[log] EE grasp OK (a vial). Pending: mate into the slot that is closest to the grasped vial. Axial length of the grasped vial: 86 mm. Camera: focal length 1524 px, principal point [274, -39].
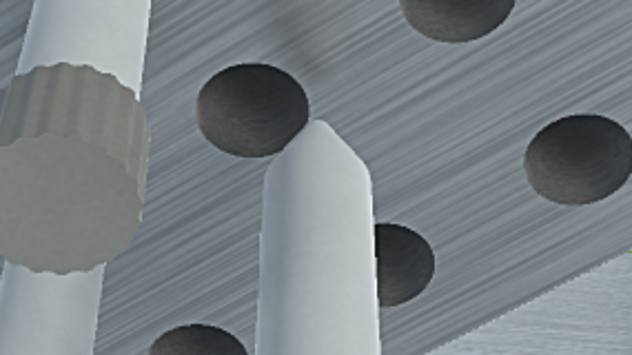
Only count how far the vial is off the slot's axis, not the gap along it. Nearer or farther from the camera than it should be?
nearer
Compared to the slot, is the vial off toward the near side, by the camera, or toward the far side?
Toward the near side, 1 mm.
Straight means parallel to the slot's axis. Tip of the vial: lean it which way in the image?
Left
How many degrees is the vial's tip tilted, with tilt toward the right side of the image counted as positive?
2.0°
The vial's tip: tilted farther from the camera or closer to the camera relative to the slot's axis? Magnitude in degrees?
farther, 0.2°
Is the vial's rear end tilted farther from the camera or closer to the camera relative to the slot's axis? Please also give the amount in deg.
closer, 0.2°
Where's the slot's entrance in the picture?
[252, 111]
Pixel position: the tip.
[317, 130]
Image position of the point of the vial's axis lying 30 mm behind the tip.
[317, 311]
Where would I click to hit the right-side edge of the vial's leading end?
[330, 130]
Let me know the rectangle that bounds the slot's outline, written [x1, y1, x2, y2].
[195, 62, 309, 157]
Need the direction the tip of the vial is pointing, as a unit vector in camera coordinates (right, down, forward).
[0.02, -0.47, 0.88]
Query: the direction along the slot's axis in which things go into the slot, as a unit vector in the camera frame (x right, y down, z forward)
[-0.01, -0.47, 0.88]
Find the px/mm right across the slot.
8.6
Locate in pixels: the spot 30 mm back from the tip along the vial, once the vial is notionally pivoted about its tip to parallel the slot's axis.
[328, 311]
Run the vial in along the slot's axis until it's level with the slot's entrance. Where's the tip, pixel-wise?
[315, 100]
